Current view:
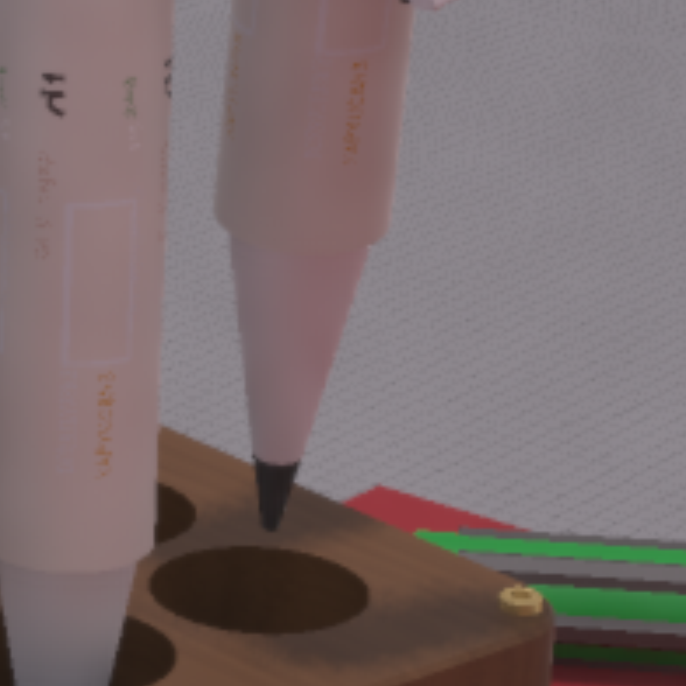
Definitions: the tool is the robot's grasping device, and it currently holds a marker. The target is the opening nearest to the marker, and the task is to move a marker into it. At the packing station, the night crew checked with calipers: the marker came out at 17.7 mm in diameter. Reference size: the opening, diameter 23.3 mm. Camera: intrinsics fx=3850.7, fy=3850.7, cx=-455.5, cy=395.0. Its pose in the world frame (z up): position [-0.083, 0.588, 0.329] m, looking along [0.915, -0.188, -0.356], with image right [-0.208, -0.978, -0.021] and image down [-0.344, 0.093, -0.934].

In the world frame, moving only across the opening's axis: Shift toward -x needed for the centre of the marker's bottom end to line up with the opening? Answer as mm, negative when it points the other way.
+0.2

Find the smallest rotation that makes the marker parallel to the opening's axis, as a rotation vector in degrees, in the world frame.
[2, 10, 0]

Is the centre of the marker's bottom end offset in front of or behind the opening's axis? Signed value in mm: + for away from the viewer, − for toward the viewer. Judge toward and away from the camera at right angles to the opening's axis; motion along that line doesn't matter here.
+0.6

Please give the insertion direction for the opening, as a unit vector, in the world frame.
[0.00, 0.00, -1.00]

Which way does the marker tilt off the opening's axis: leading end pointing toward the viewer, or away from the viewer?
away

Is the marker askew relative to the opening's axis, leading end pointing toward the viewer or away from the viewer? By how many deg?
9.6 degrees away

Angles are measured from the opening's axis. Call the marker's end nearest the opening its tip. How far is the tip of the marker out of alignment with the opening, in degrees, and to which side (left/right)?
2.4 degrees, left

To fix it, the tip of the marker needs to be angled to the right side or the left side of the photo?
It needs to be angled to the right side.
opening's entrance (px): (258, 589)
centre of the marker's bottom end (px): (269, 526)
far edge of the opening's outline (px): (260, 546)
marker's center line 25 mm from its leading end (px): (290, 321)
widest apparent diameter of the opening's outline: 221 px
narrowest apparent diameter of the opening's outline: 87 px
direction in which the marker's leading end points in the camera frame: [0.01, 0.86, 0.51]
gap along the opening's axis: 7.0 mm
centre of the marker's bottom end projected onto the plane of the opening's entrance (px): (266, 587)
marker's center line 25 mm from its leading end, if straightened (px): (281, 304)
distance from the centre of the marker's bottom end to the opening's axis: 1.0 mm
